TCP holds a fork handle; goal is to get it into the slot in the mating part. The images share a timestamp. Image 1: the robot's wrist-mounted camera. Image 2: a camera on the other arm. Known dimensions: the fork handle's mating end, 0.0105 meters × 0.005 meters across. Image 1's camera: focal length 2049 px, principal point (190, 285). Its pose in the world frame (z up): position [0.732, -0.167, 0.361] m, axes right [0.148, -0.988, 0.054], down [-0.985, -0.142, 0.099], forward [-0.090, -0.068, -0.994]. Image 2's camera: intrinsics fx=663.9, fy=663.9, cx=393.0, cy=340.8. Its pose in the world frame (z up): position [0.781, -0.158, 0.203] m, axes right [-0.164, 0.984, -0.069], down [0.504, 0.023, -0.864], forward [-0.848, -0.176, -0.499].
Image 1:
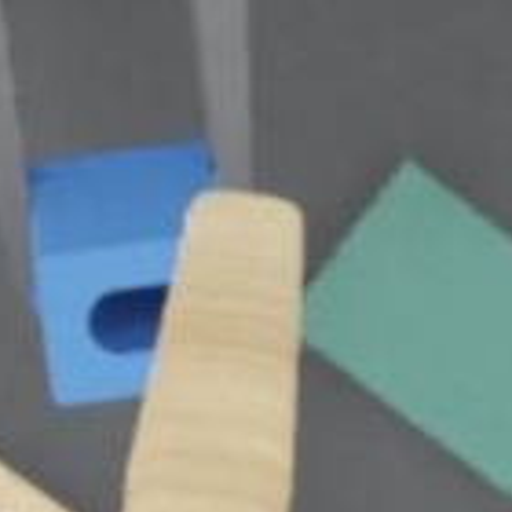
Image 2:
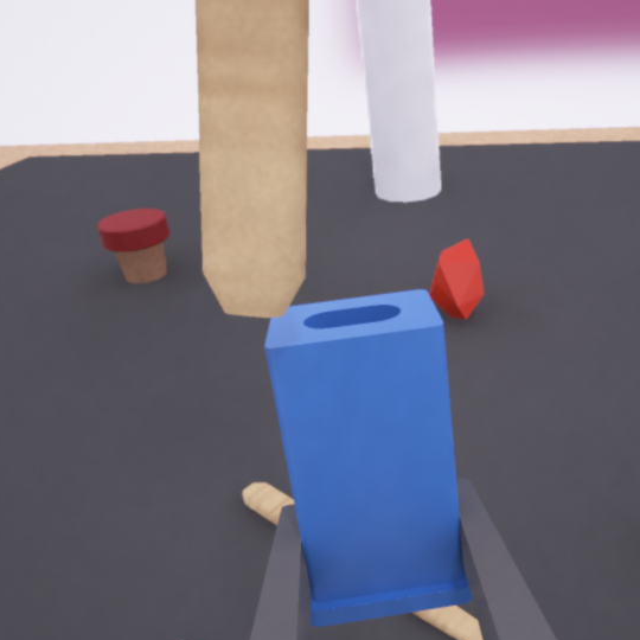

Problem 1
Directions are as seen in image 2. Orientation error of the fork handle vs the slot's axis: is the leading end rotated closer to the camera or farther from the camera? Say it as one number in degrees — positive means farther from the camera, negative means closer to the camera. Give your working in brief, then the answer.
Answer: If it were straight, the fork handle would be seen about 73° from end-on
It's seen about 75° from end-on
Its back end leans 75 - 73 = 2° farther from the camera, so its leading end points closer to the camera
Final answer: -2
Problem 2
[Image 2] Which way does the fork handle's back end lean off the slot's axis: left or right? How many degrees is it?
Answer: right, 10°
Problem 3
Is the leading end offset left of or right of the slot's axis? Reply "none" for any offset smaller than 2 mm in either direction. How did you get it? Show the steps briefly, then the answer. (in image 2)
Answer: Leading end at (254, 312), slot at (352, 316)
Gap along the axis ≈ 5.3 mm
Pushed straight in, it lands at (263, 359)
Its miss has a component of 94.1 px left
Scale that way ≈ 8.79 px/mm
Offset = 94.1 / 8.79 = 10.7 mm
Final answer: left
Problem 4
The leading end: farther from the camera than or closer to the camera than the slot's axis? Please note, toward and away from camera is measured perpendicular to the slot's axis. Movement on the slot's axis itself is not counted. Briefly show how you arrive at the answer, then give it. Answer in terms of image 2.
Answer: Image 2: leading end at (254, 312), slot at (352, 316)
Image 1: leading end at (247, 209), slot at (149, 318)
Let g be the gap along the axis, d the offset away from image 2's camera, and s the offset to the right in image 2
s ≈ -10.7 mm
In image 2 it looks 1.7 mm out along the axis: 0.95 g + 0.32 d + 0.02 s = 1.7
In image 1 it looks -7.3 mm out along the axis: 0.28 g + 0.96 d - 0.06 s = -7.3
Solving: g = 5.3 mm, d = -9.8 mm
Final answer: closer
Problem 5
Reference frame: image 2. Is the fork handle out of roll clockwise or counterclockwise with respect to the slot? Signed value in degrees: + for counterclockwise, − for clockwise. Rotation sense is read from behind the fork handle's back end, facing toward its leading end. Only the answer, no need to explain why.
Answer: -13
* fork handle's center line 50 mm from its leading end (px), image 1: (218, 415)
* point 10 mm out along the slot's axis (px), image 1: (157, 347)
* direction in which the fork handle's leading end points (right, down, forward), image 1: [0.07, -0.32, 0.95]
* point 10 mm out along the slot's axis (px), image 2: (341, 235)
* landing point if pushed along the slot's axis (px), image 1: (240, 197)
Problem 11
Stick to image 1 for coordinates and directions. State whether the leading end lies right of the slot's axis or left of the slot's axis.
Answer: right
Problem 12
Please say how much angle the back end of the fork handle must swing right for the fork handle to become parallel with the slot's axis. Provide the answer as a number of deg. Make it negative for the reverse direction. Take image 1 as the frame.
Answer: 9
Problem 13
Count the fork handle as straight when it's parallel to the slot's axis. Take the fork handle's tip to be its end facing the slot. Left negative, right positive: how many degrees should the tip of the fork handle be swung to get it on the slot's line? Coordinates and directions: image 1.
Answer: -9°
